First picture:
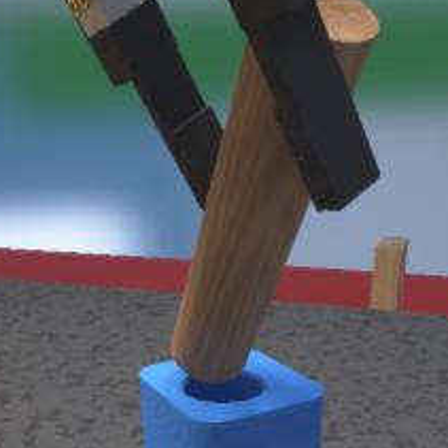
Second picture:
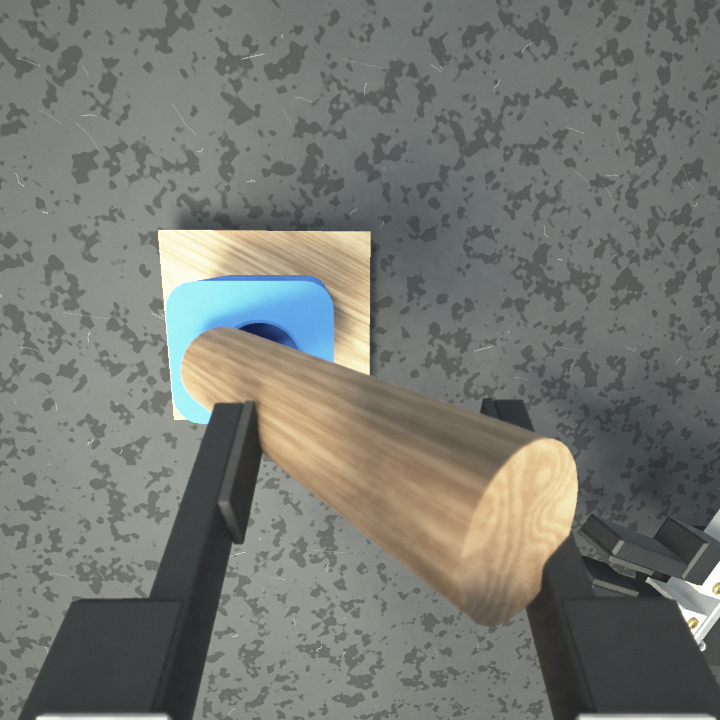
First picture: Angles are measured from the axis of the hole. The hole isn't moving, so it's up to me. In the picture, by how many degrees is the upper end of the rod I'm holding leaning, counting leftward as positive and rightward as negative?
-13°
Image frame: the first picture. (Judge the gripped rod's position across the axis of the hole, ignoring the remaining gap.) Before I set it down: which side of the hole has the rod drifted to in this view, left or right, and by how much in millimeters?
Left, 5.3 millimeters
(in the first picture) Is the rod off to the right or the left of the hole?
It's off to the left.
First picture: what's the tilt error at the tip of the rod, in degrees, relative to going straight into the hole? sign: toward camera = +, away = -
-29°
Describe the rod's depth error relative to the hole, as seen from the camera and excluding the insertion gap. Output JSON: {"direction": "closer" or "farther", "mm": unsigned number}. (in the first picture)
{"direction": "farther", "mm": 10.9}
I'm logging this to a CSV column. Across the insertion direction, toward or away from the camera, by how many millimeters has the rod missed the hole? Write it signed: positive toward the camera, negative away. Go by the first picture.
-10.9
